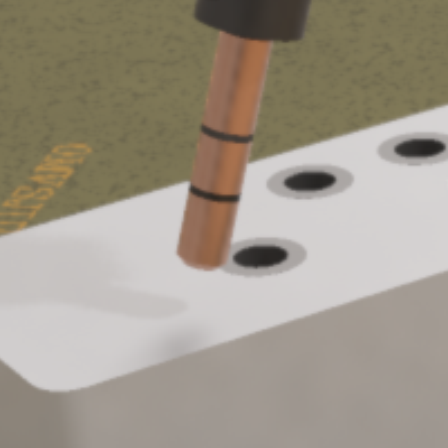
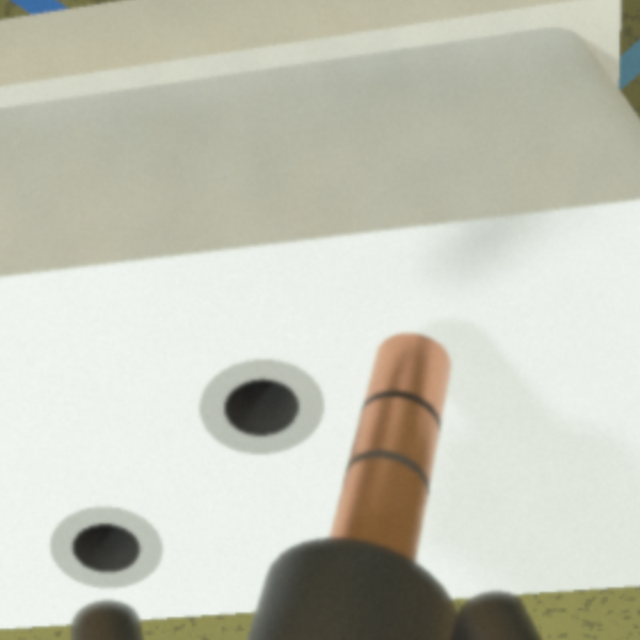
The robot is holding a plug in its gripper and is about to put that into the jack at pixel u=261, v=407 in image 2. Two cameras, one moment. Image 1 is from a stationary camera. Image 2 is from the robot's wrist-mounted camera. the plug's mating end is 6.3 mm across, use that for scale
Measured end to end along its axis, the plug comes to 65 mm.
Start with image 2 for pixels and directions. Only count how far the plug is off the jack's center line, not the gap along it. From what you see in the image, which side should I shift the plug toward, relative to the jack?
The left
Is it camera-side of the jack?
Yes.
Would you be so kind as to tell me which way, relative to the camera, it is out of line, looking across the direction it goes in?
Toward the camera
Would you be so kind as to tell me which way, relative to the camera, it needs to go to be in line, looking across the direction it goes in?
Away from the camera
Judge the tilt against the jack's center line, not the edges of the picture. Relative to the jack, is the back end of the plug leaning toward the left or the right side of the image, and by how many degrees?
Toward the left side, 17 degrees
